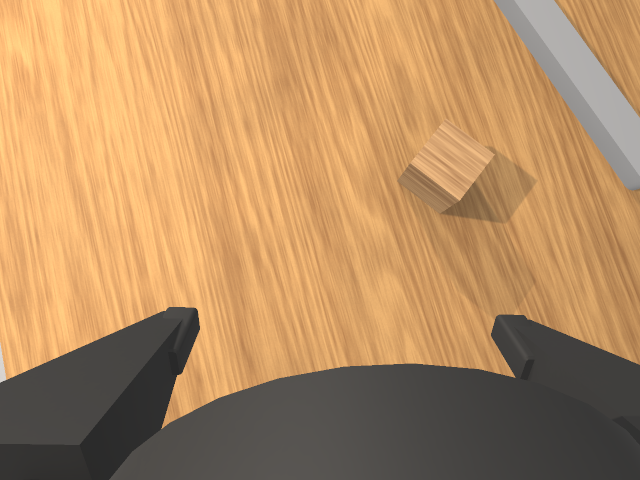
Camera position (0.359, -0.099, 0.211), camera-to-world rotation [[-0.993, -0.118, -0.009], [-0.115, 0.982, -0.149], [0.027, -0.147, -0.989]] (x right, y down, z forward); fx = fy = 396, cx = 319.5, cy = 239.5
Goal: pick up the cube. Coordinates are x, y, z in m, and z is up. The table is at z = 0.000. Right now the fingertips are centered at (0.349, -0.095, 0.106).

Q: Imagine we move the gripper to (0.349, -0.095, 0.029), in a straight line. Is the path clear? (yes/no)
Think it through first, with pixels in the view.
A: Path of the gripper's tip: (347, 321) to (331, 312)
Height above the table: 0.106 m to 0.029 m
Nothing is in the way.
Answer: yes

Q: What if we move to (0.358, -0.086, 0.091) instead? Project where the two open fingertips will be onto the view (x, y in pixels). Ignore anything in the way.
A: (177, 341) and (436, 346)

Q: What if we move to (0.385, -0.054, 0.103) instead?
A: (28, 467) and (334, 471)

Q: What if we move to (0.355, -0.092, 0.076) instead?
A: (204, 321) and (431, 326)

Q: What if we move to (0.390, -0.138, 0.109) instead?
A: (68, 136) and (353, 146)

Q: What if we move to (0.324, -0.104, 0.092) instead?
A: (300, 294) and (553, 300)

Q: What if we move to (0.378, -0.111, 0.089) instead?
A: (128, 249) and (376, 255)

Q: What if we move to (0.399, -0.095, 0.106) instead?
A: (4, 294) and (302, 301)

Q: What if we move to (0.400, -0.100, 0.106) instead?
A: (4, 274) and (299, 281)
